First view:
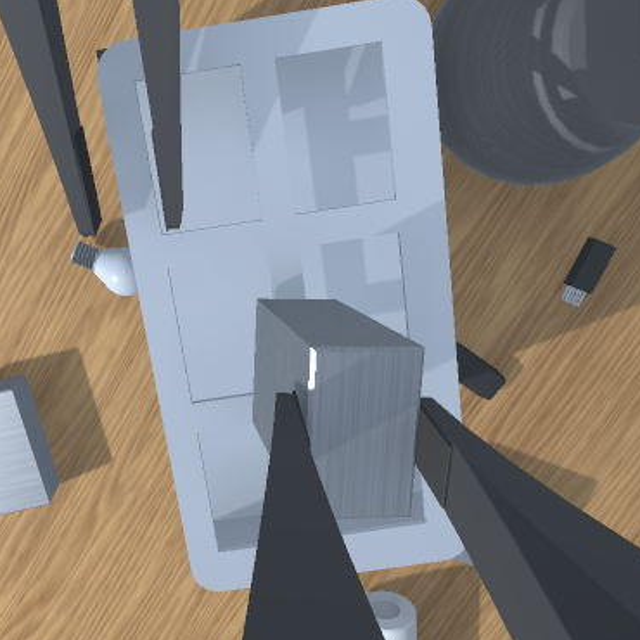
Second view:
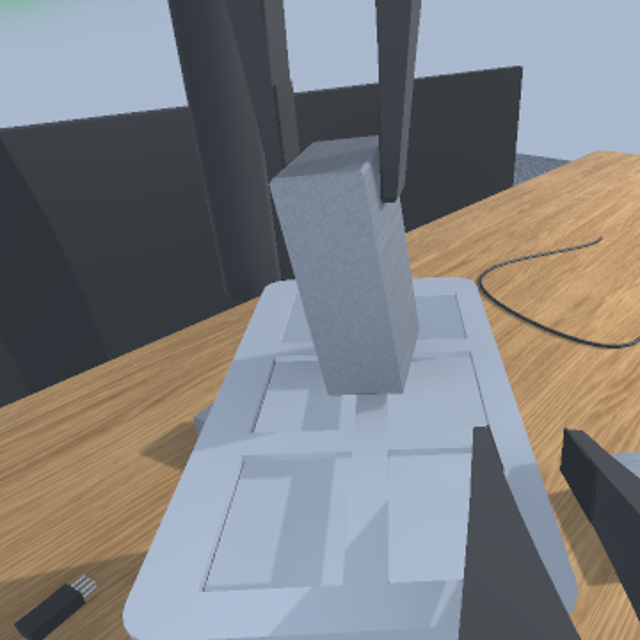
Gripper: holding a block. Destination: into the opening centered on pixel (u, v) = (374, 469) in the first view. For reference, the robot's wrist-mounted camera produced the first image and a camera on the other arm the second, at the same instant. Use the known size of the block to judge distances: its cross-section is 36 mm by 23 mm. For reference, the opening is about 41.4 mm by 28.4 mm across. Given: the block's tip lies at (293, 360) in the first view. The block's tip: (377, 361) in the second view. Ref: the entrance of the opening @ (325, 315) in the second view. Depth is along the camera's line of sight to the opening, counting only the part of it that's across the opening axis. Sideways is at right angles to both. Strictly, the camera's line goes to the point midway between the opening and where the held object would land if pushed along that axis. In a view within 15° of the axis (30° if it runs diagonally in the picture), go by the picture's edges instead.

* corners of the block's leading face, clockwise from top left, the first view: (259, 301), (332, 302), (325, 416), (254, 417)
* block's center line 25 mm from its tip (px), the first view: (314, 383)
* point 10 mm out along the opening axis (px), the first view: (381, 485)
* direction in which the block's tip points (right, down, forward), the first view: [-0.13, -0.19, 0.97]
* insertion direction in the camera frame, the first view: [-0.01, -0.25, 0.97]
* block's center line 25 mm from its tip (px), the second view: (362, 292)
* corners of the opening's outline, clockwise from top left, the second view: (294, 293), (364, 292), (360, 340), (278, 342)
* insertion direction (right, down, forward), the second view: [-0.01, 0.85, 0.53]
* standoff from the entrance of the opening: 2.5 mm
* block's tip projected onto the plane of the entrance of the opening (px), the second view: (377, 368)
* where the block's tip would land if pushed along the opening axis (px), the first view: (292, 357)
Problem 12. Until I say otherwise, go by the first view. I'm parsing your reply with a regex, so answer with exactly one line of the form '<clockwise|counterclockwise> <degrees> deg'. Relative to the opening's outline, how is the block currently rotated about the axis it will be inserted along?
clockwise 10.7 deg
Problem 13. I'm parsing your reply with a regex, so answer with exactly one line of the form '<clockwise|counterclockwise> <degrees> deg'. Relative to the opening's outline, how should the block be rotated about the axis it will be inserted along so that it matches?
counterclockwise 10.7 deg
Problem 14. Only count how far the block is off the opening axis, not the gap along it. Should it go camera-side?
No.
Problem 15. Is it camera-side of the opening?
Yes.
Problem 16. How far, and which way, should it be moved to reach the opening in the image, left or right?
10.0 mm right
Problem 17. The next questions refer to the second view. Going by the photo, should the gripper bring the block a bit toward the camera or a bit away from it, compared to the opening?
A bit away from the camera, 41.3 mm.
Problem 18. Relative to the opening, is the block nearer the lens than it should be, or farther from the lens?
Nearer
